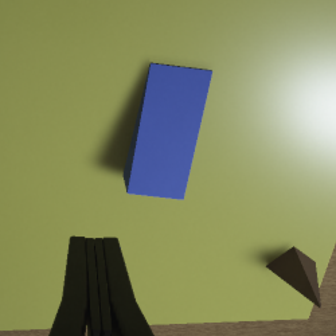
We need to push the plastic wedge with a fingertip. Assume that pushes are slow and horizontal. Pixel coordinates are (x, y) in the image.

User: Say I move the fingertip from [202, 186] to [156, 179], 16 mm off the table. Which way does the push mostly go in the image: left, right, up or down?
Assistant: left

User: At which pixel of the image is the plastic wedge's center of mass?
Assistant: [161, 147]

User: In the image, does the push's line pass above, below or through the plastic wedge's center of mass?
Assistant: Below it

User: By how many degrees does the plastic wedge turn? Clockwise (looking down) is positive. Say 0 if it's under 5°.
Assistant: 26
